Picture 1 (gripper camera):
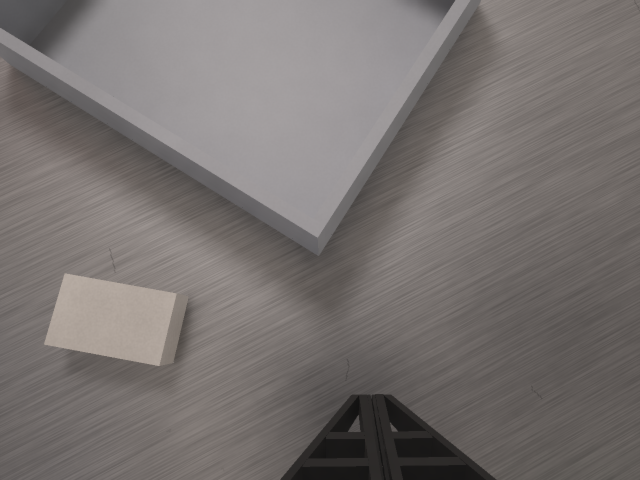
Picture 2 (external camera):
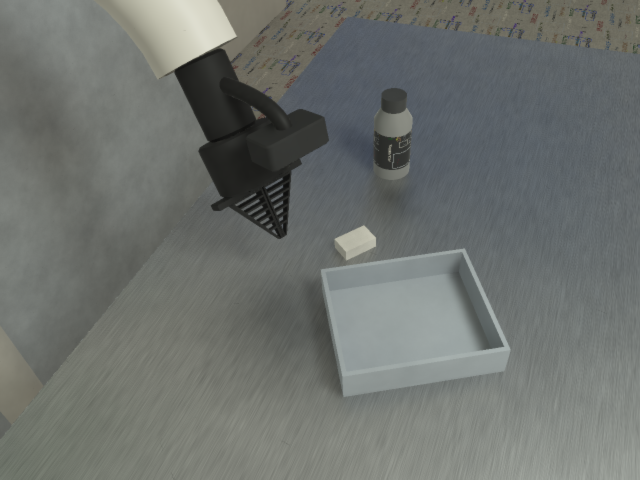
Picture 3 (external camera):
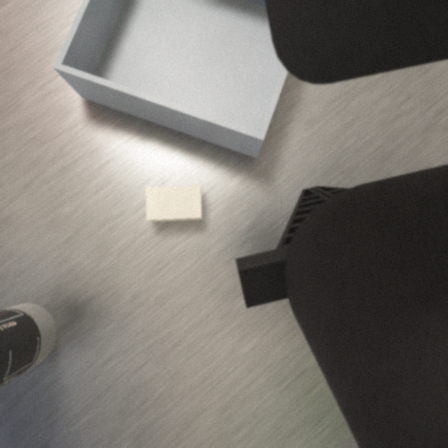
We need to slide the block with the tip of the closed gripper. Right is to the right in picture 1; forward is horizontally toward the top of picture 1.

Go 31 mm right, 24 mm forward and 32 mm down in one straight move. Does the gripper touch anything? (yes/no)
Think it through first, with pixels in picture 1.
Path of the gripper's tip: [370, 404] to [463, 300]
Height above the table: 54 mm to 22 mm
Nothing is in the way.
Answer: no
